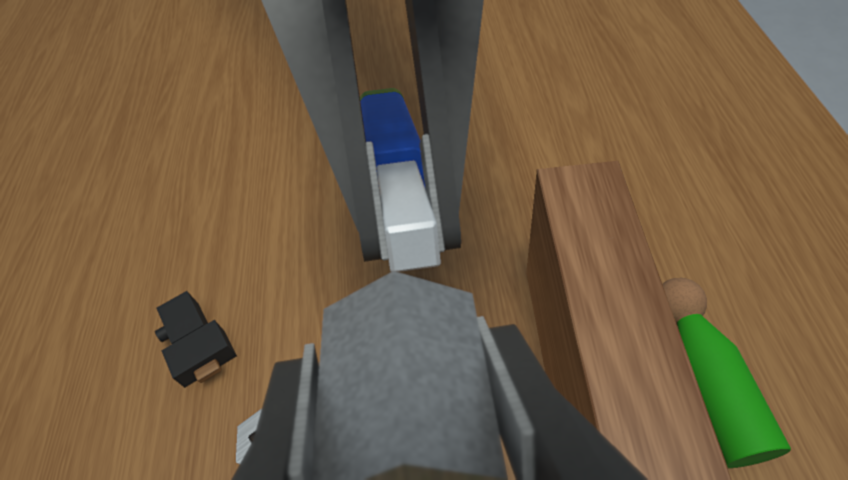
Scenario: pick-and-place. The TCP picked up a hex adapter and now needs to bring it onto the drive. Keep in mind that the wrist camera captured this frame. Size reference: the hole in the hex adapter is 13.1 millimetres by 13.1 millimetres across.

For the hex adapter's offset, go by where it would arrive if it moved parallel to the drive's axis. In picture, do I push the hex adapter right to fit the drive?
Yes

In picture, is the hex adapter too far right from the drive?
No

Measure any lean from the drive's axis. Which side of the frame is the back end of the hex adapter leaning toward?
Left

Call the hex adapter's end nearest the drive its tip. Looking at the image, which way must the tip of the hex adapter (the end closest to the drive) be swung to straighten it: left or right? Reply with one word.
left

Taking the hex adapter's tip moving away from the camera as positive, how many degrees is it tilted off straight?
-16°

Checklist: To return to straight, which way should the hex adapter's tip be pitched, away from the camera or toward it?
The tip should be pitched 16° away from the camera.

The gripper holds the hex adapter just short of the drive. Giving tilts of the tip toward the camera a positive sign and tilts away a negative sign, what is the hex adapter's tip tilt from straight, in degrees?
+16°
